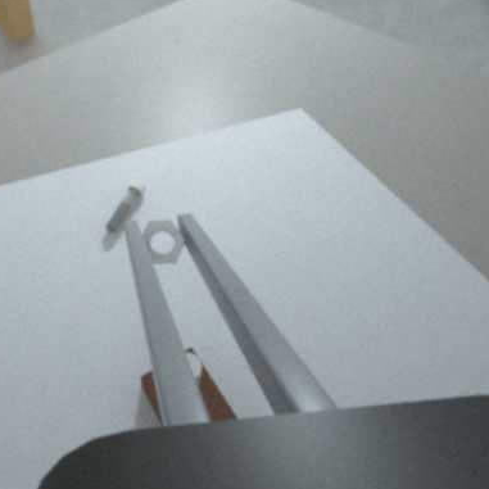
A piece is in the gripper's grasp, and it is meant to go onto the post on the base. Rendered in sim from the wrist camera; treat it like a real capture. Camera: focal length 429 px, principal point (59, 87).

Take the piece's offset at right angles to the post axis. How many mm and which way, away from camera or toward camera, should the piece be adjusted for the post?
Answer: 32.1 mm toward the camera.

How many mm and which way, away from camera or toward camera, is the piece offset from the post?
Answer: 32.1 mm away from the camera.

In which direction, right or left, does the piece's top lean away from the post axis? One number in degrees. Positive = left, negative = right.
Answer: 3

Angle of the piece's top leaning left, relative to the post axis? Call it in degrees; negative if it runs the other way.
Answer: 3

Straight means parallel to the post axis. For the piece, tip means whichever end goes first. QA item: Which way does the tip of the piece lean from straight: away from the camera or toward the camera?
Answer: The tip leans 21° away from the camera.

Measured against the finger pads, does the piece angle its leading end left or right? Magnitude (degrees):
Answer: Right, 10°

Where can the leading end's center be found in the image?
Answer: (162, 244)

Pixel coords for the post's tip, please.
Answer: (189, 365)

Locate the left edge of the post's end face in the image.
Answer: (177, 361)

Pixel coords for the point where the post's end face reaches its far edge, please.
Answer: (190, 352)

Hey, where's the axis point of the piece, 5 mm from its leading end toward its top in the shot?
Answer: (162, 241)

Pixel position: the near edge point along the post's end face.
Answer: (188, 378)

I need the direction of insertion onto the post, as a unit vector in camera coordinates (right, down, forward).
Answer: [0.12, 0.79, 0.60]

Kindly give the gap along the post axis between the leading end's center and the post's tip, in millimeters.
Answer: 33.4 mm

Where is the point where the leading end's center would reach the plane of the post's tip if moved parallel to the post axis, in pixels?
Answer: (161, 283)

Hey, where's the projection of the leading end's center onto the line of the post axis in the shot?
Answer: (195, 329)
